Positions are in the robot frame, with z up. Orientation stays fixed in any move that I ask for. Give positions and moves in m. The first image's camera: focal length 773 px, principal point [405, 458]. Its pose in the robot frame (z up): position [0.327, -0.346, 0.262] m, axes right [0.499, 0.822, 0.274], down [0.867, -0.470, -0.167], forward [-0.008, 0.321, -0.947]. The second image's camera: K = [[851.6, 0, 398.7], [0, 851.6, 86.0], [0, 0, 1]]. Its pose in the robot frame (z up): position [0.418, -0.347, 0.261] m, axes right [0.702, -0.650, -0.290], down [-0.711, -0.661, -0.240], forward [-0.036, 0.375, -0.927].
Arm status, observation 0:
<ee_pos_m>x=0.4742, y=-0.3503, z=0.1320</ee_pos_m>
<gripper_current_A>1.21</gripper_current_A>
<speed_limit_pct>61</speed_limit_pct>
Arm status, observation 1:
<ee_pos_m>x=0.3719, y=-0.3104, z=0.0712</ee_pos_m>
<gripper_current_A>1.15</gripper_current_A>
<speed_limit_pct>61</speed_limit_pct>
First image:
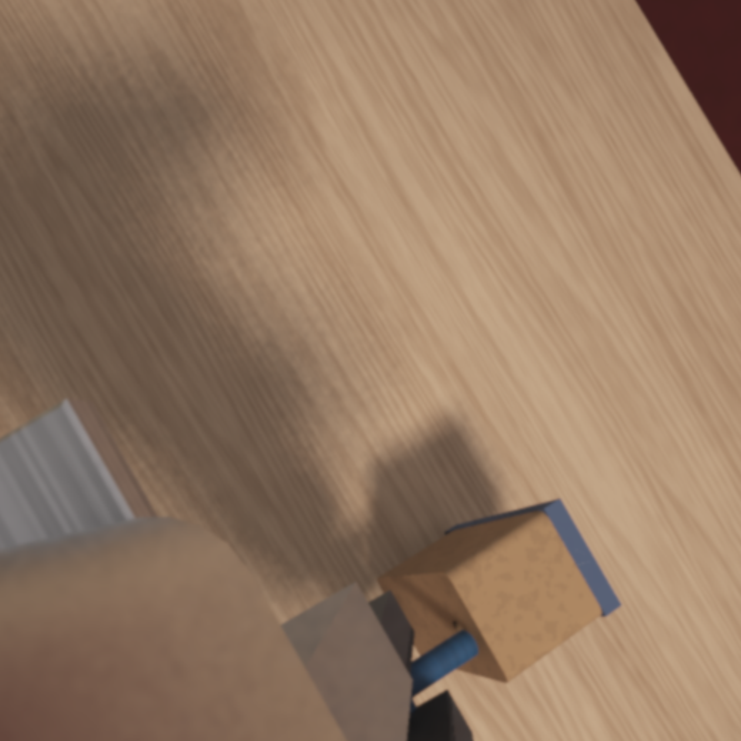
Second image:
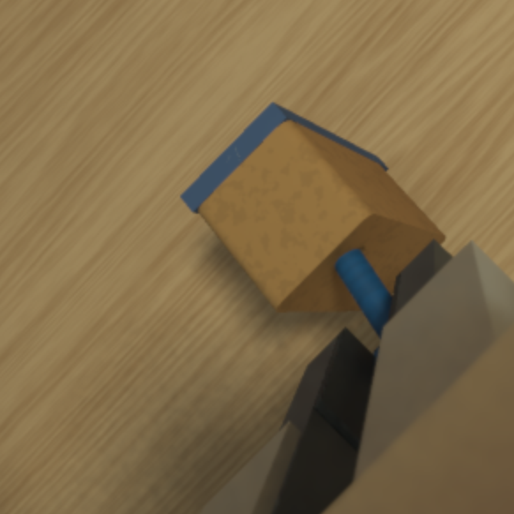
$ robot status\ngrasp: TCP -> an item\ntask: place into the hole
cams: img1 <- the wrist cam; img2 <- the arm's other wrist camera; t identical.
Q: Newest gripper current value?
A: 1.15 A
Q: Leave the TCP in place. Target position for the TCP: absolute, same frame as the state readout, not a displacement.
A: x=0.3719, y=-0.3104, z=0.0712
